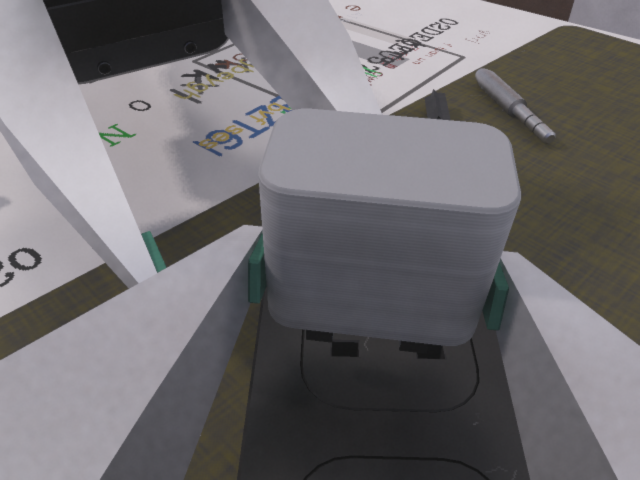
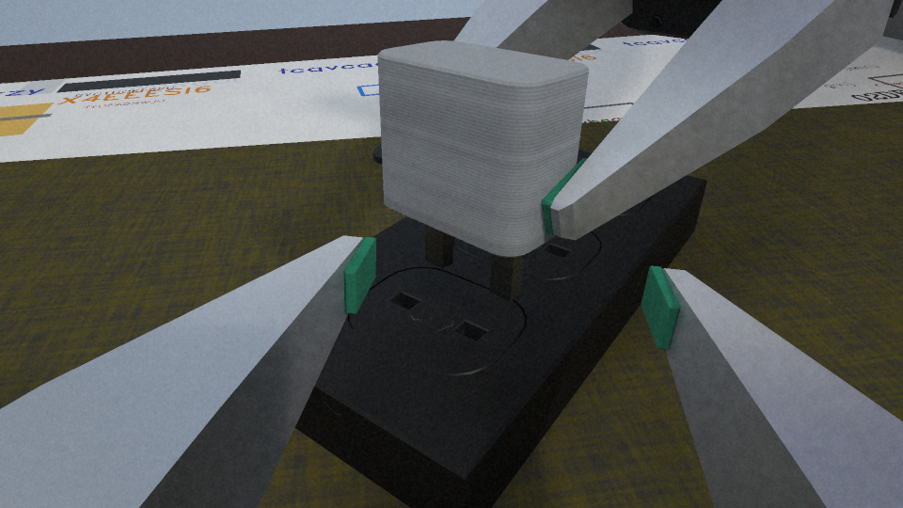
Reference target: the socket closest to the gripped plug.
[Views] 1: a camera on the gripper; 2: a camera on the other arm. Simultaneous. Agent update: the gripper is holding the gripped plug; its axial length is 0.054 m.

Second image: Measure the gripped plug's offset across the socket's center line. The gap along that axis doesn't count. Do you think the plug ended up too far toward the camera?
No

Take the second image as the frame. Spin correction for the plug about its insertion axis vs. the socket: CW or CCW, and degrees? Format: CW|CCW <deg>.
CCW 6

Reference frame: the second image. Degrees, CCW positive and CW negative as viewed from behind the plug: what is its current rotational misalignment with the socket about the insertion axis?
-6°

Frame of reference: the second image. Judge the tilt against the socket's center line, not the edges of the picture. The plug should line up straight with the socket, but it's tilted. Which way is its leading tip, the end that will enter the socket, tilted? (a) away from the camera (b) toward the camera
b

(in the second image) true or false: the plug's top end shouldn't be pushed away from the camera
true

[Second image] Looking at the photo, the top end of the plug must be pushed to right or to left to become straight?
left

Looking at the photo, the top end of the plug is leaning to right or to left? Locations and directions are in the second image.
right

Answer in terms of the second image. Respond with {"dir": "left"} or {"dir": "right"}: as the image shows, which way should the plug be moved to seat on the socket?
{"dir": "left"}
